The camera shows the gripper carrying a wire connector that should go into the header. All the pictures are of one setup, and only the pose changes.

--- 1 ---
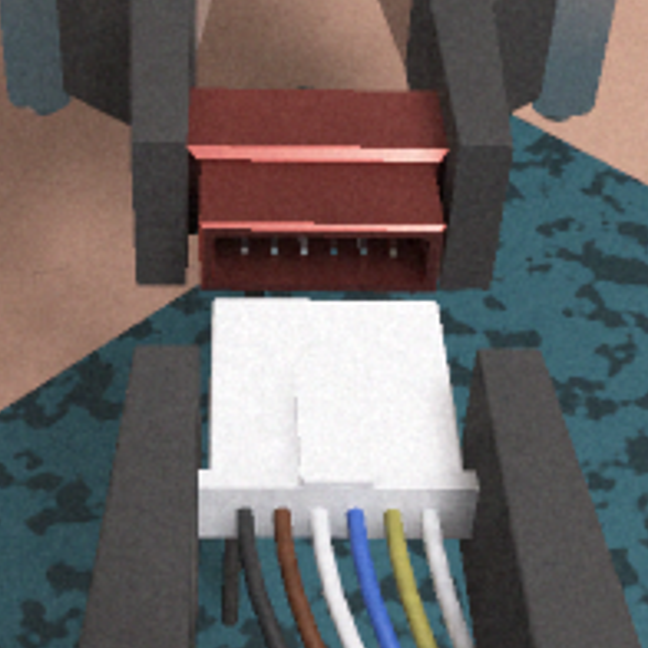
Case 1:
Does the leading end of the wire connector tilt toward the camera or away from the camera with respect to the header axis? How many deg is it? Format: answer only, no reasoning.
0.0 degrees

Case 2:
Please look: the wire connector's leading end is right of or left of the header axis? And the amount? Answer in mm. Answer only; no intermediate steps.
0 mm

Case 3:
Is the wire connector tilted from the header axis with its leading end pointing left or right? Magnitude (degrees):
0.0 degrees

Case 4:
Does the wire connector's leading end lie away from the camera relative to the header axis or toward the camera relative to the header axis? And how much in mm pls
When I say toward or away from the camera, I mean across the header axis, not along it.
0 mm

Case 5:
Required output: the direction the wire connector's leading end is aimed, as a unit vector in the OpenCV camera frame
[0.00, -0.65, 0.76]

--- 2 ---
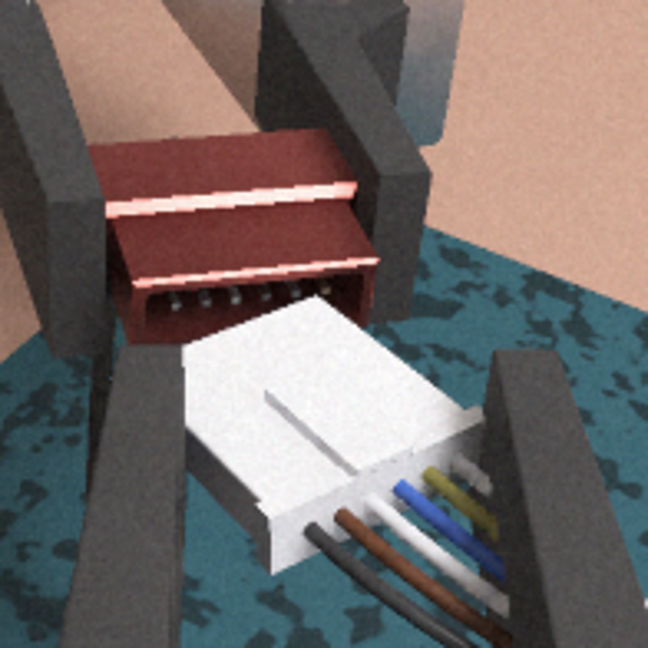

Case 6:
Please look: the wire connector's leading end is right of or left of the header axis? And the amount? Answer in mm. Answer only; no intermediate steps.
Left, 4 mm

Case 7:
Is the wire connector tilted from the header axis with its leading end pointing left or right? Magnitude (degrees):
Left, 19.0 degrees

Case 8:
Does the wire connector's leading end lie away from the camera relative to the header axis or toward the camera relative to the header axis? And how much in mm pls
Away, 1 mm

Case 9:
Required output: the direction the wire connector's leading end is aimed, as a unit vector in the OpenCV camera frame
[-0.55, -0.46, 0.70]

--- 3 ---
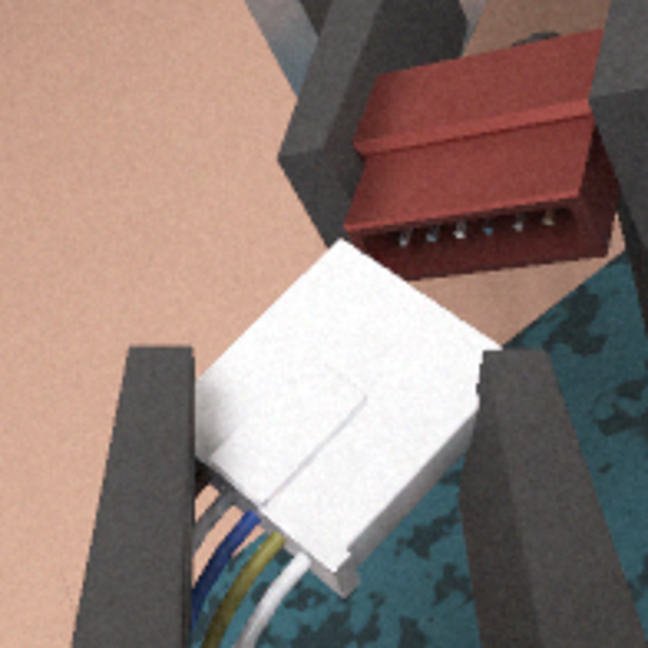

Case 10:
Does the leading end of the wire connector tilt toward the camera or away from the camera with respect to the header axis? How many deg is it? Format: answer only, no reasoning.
Toward, 18.2 degrees

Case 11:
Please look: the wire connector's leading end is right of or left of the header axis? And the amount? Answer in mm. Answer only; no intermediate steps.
Left, 2 mm

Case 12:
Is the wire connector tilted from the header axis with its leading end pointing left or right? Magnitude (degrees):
Right, 26.0 degrees

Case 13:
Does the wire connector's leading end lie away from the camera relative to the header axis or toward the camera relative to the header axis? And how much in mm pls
Toward, 3 mm

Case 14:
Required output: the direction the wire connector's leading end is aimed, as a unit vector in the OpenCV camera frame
[0.69, -0.68, 0.26]

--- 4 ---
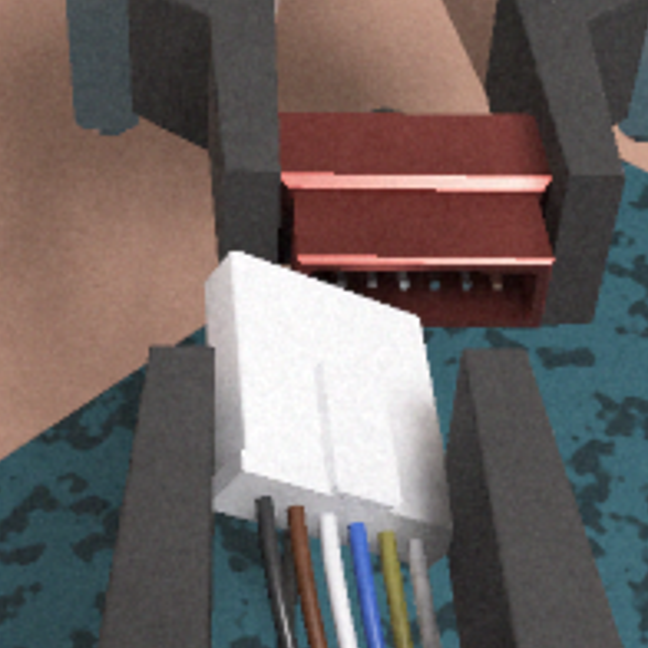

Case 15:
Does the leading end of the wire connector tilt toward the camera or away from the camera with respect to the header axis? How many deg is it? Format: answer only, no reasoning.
Toward, 9.8 degrees

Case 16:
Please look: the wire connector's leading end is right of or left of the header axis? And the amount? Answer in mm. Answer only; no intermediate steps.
Left, 10 mm

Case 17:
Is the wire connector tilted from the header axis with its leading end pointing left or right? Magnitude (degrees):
Left, 2.2 degrees

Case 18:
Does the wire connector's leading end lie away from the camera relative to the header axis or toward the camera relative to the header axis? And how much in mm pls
Toward, 2 mm

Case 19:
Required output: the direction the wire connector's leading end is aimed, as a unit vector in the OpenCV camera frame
[-0.06, -0.76, 0.65]

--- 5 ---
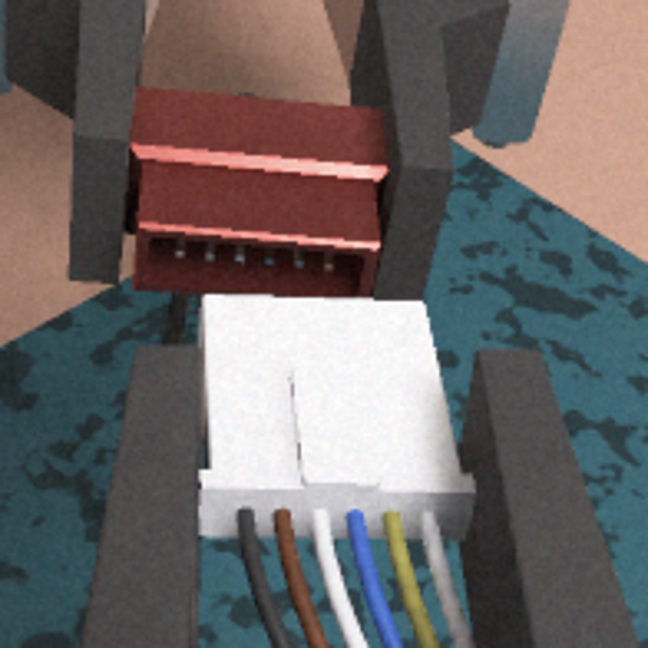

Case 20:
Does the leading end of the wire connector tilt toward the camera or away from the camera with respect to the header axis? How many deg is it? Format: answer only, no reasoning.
Toward, 1.2 degrees

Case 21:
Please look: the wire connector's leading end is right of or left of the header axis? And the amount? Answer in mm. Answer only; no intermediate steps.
Right, 5 mm

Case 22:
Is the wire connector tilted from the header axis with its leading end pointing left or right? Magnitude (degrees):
Left, 2.8 degrees

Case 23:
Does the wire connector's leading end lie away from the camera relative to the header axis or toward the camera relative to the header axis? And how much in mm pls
Toward, 1 mm

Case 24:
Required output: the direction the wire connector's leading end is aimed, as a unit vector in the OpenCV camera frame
[-0.05, -0.66, 0.75]
